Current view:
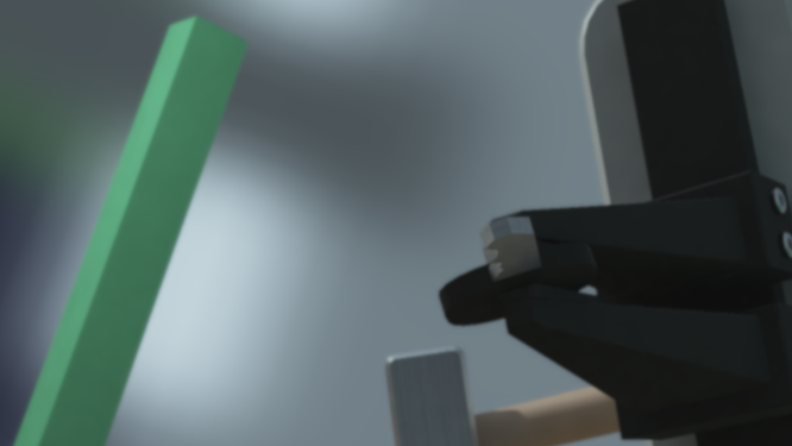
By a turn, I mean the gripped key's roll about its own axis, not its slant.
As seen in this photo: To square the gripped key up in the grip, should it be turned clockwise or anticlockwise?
clockwise
